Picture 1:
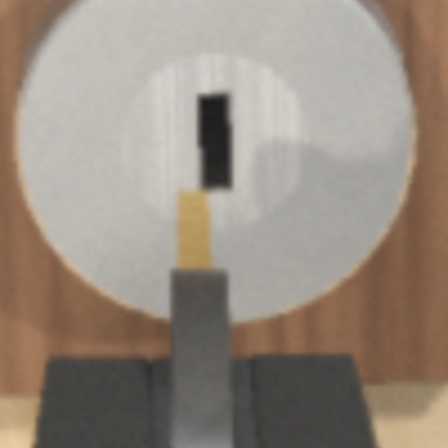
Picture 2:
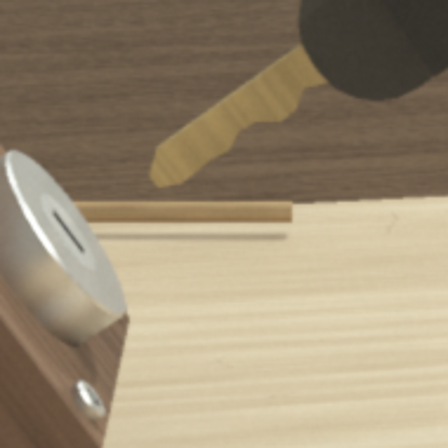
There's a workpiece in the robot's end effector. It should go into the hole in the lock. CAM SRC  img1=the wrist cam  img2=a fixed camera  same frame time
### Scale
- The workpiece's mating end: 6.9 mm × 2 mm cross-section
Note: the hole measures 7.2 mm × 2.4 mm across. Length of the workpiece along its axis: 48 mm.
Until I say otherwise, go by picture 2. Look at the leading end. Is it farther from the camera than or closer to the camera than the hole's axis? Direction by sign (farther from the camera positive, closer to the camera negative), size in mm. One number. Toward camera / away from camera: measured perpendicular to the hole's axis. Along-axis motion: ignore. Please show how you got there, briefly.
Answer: Picture 2: leading end at (154, 180), hole at (68, 232)
Picture 1: leading end at (192, 225), hole at (215, 142)
Let g be the gap along the axis, d the offset away from picture 2's camera, and s the offset downward in picture 2
s ≈ 0.8 mm
In picture 2 it looks 13.8 mm out along the axis: 0.97 g + 0.22 d = 13.8
In picture 1 it looks -1.9 mm across the axis (right is positive): 0.98 d - 0.21 s = -1.9
Solving: g = 14.6 mm, d = -1.8 mm
Final answer: -1.8
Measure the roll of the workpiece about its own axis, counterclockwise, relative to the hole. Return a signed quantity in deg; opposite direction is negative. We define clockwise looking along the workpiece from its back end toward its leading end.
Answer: -2
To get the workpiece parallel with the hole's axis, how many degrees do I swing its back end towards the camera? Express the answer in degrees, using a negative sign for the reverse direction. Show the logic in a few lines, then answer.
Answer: If it were straight, the workpiece would be seen about 79° from end-on
It's seen about 79° from end-on
Its back end leans 79 - 79 = 0°
Final answer: 0
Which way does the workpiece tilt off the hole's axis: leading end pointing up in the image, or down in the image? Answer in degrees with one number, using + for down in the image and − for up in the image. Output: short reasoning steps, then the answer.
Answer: Leading end at (154, 180)
30 mm back along its center line: (332, 53)
If it were straight, that would be at (334, 57)
The difference has a component of 4.4 px up in the image
At about 7.4 px/mm, that's 4.4 / 7.4 = 0.6 mm
Its back end leans asin(0.6 / 30) = 1° that way, so its leading end points down in the image
Final answer: +1
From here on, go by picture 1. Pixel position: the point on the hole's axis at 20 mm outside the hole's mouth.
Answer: (222, 249)
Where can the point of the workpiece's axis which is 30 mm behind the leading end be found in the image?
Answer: (198, 411)
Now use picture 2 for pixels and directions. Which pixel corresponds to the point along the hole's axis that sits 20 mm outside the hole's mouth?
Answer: (185, 152)
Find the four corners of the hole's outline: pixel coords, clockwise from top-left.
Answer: (53, 209), (84, 250), (82, 255), (52, 213)
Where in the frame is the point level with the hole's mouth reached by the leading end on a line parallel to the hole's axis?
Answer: (69, 238)
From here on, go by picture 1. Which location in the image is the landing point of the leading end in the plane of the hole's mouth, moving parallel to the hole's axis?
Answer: (188, 149)
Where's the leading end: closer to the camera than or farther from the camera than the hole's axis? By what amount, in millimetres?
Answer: farther, 0.4 mm
